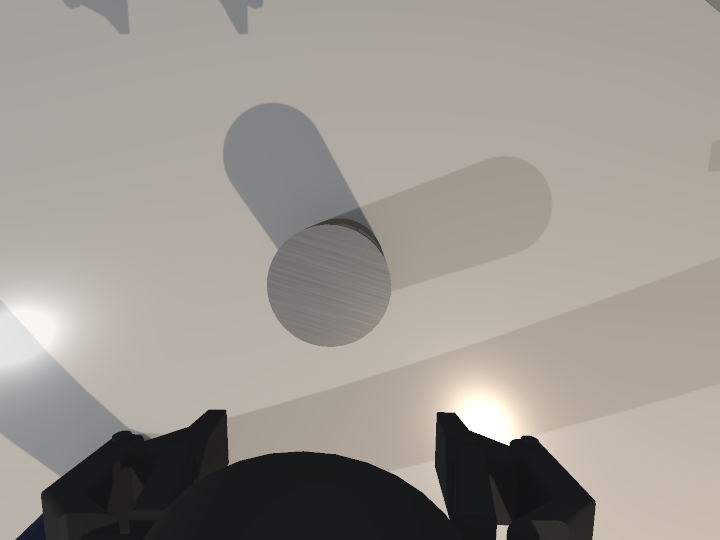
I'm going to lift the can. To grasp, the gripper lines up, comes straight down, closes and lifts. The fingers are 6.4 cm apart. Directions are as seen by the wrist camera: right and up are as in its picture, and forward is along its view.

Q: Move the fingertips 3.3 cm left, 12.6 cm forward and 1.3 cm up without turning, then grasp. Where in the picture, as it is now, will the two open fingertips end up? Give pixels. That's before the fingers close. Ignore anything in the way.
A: (237, 334) and (344, 335)

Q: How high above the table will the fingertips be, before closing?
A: 11.2 cm

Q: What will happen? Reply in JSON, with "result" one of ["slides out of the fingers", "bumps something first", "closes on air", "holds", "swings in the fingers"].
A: {"result": "closes on air"}

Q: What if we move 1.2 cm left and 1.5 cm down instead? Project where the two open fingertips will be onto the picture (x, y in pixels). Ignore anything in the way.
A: (188, 485) and (395, 488)

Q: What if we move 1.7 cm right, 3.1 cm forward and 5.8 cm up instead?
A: (297, 253) and (466, 254)

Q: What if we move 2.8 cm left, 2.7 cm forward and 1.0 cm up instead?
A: (175, 381) and (347, 383)
